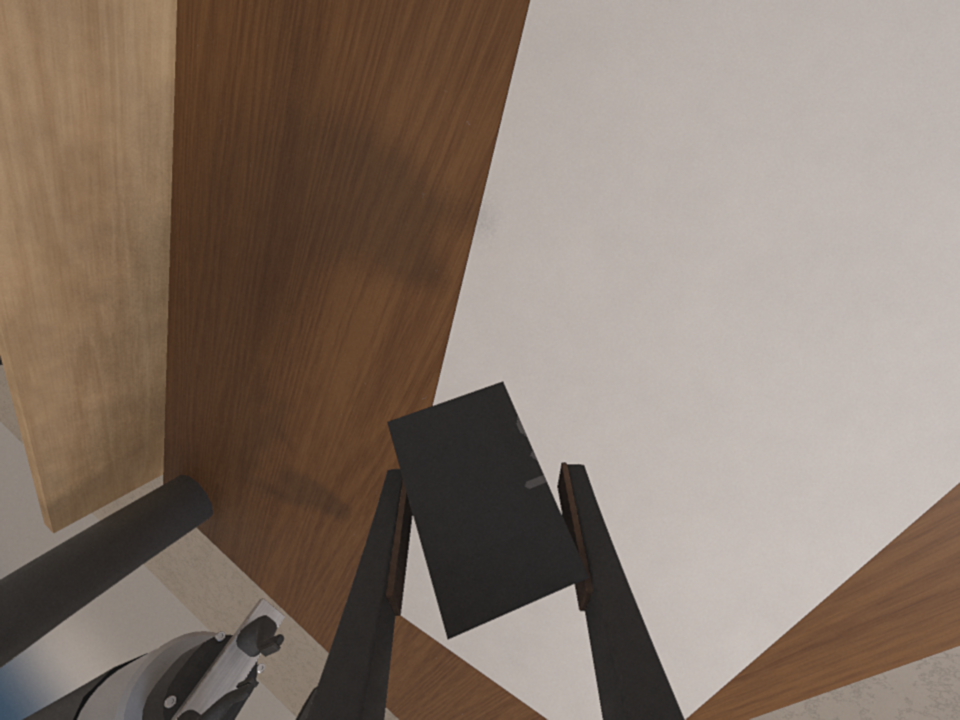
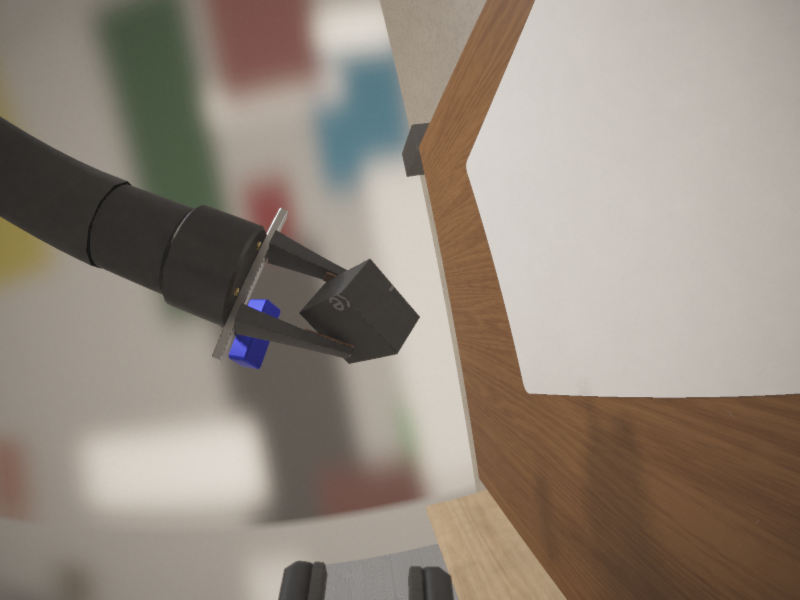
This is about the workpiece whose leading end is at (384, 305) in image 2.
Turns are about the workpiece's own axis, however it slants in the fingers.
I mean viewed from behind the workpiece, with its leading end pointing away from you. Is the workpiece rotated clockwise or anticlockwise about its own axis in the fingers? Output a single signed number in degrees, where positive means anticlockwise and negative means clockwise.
19.1
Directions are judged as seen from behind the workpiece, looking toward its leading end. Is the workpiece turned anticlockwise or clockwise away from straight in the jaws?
anticlockwise
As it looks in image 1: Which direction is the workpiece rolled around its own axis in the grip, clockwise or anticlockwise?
anticlockwise
